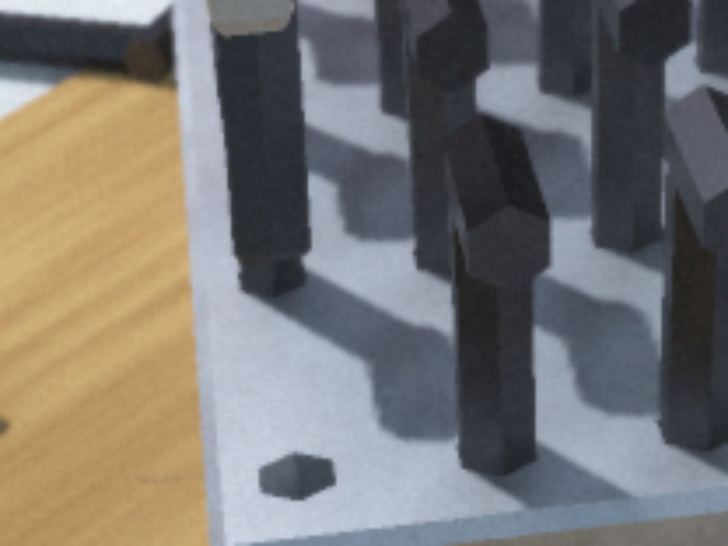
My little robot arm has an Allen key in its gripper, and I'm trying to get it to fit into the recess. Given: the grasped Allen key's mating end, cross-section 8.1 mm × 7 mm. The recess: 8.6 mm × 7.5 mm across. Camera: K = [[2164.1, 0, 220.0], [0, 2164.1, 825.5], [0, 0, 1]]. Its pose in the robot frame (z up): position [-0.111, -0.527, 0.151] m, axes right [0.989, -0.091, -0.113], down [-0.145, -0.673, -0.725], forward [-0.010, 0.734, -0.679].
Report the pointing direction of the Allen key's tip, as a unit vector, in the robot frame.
[-0.06, -0.35, -0.93]

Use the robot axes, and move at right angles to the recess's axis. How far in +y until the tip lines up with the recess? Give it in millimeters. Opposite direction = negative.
0.0

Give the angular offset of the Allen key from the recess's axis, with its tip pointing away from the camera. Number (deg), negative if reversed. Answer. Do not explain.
-21

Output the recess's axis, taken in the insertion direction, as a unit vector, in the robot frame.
[0.00, 0.00, -1.00]

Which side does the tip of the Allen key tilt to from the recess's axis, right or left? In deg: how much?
Left, 2°

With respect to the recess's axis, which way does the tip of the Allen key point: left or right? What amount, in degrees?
Left, 2°
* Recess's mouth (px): [296, 476]
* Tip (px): [273, 255]
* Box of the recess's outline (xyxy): [258, 453, 336, 500]
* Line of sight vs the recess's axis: 56°

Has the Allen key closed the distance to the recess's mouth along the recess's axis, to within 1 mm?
No
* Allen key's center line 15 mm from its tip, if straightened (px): [256, 97]
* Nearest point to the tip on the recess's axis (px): [273, 255]
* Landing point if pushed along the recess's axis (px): [296, 476]
